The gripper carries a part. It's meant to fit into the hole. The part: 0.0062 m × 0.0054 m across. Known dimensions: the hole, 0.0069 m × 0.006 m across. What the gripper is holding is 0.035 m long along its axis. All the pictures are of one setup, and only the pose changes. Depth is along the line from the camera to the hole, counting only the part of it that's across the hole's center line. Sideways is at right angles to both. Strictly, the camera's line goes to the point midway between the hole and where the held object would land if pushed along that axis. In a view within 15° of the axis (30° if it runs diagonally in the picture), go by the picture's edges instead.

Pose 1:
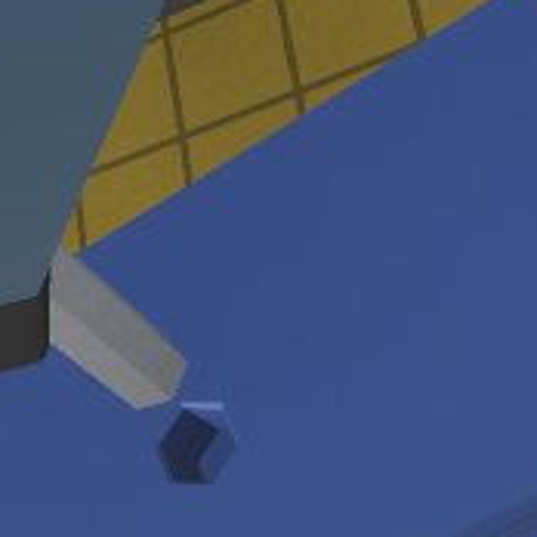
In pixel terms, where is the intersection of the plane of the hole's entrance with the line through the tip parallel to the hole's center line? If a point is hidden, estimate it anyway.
(182, 392)

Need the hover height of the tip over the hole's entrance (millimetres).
5.1

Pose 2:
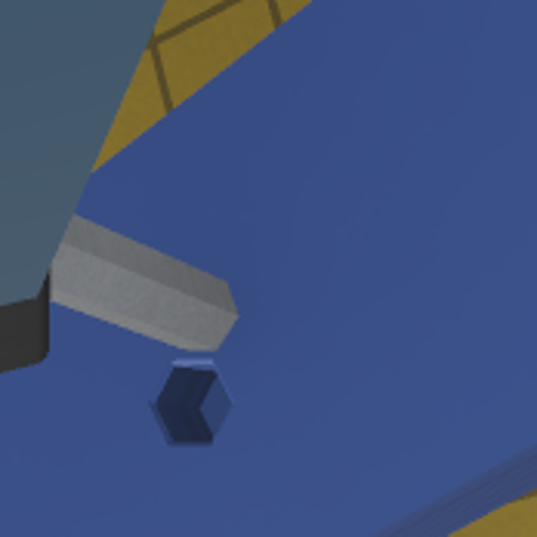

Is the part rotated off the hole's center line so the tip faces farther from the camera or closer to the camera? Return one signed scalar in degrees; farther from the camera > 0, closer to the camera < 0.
-6

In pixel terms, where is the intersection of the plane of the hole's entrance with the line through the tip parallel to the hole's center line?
(211, 317)

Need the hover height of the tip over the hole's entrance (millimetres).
0.6

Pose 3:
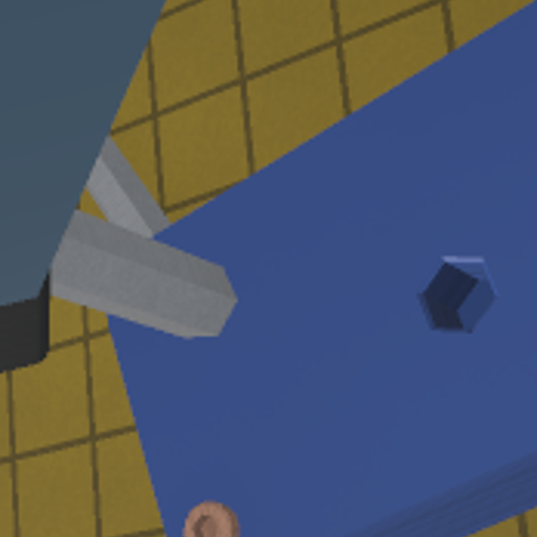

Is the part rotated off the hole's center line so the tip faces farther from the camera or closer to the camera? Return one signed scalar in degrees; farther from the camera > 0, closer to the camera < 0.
1

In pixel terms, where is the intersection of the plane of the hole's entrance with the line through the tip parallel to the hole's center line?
(366, 366)

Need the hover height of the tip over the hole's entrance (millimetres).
26.0

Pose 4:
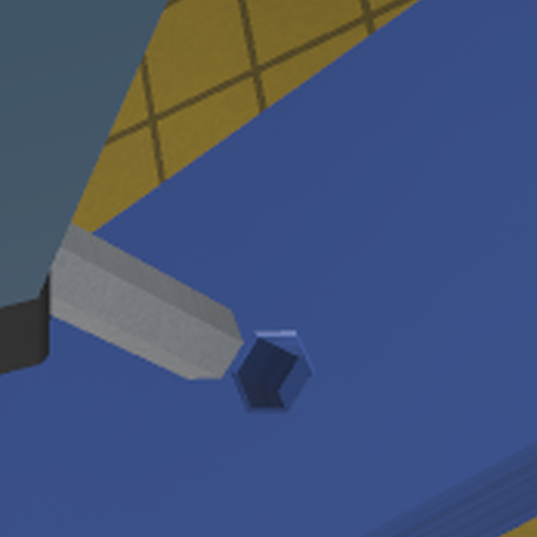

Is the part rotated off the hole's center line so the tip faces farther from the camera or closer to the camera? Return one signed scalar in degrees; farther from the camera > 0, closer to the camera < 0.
-5

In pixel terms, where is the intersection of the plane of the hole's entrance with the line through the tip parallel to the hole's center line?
(268, 372)

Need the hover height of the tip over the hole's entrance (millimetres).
9.0

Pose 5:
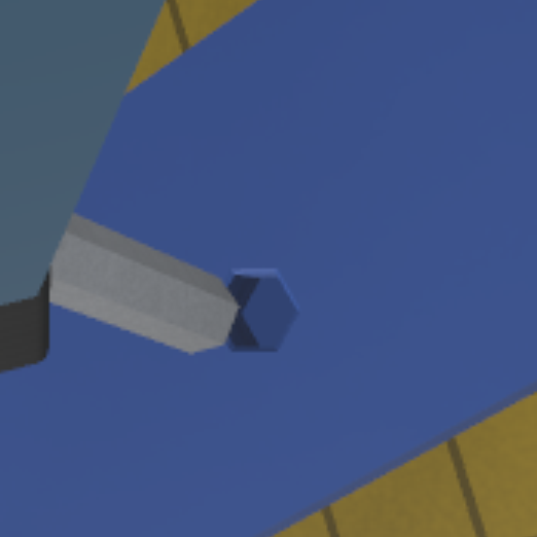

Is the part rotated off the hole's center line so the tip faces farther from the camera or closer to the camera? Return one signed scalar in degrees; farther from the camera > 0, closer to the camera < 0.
-17

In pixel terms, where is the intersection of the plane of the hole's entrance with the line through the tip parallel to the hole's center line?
(234, 319)

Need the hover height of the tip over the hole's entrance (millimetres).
6.7

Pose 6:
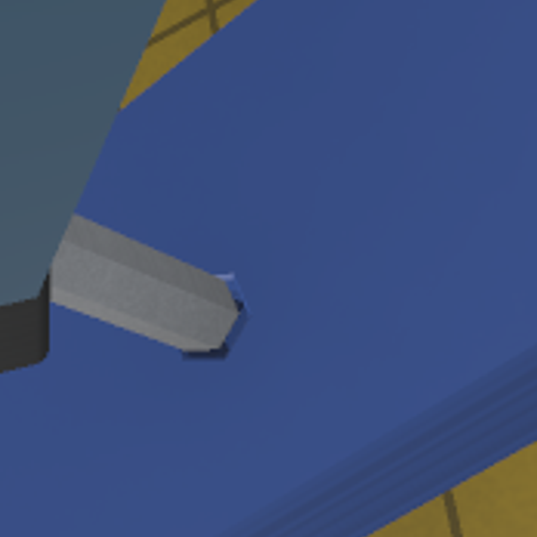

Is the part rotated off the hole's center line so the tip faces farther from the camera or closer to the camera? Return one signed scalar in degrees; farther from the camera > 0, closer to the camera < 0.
0

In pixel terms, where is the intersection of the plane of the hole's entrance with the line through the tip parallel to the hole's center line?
(208, 317)

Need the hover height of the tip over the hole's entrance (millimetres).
0.2

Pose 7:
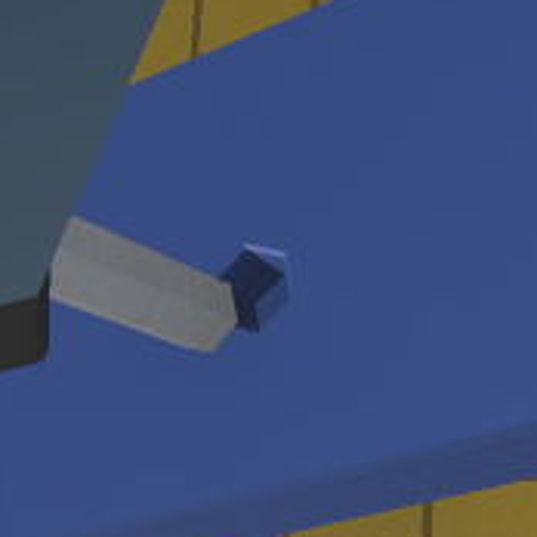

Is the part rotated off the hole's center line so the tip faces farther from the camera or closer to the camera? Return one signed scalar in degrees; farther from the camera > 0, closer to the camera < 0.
-4

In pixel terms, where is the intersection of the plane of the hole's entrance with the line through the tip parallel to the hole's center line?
(220, 323)

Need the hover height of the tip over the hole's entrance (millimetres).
2.2

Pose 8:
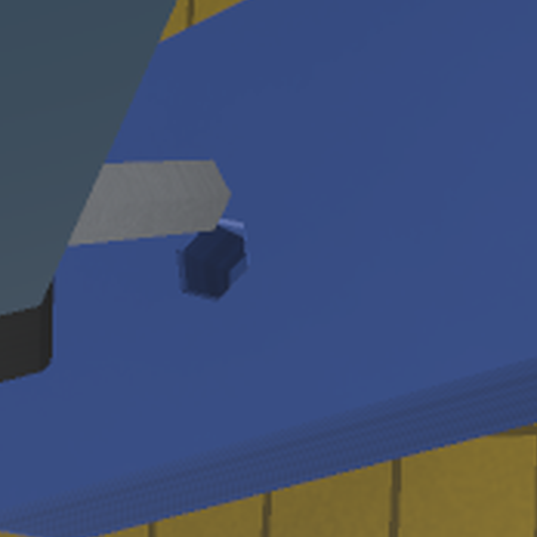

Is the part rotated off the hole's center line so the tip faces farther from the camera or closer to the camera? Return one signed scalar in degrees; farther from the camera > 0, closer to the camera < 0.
9

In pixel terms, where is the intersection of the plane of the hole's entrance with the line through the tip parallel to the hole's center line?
(245, 218)

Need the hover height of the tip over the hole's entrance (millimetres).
6.6
